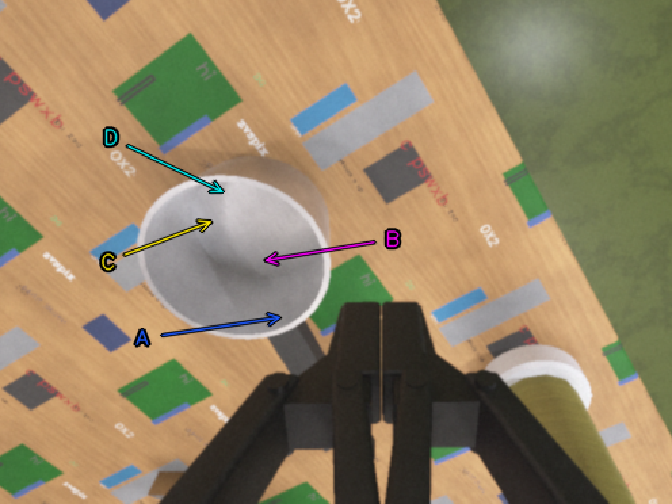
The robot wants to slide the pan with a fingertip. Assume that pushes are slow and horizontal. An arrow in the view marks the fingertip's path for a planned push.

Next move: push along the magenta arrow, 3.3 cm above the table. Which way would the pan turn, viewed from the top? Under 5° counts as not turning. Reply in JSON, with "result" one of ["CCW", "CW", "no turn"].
{"result": "no turn"}
